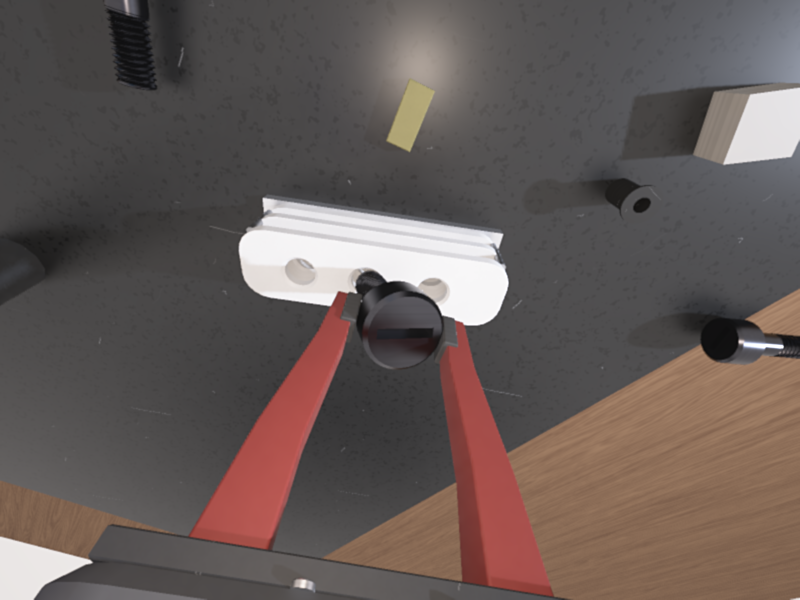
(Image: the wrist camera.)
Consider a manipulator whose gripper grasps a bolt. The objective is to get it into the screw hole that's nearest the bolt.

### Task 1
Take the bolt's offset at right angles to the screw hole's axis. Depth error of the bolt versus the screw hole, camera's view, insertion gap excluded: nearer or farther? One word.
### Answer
nearer
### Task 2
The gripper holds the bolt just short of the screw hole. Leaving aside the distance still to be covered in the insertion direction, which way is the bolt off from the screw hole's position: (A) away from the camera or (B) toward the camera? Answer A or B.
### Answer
B
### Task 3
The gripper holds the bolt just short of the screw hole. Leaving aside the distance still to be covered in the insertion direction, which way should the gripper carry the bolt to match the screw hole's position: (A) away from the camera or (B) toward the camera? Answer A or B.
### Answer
A
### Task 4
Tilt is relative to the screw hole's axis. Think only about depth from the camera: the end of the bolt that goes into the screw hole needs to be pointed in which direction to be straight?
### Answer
Toward the camera
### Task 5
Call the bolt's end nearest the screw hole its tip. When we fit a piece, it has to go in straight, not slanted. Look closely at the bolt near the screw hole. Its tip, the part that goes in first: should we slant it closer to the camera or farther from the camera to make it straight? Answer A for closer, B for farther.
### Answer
A
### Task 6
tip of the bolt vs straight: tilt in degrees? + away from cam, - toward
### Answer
+20°
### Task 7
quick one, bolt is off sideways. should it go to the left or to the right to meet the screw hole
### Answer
to the left
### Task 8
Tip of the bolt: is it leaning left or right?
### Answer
Left.
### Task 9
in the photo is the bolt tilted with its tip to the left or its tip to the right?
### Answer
left
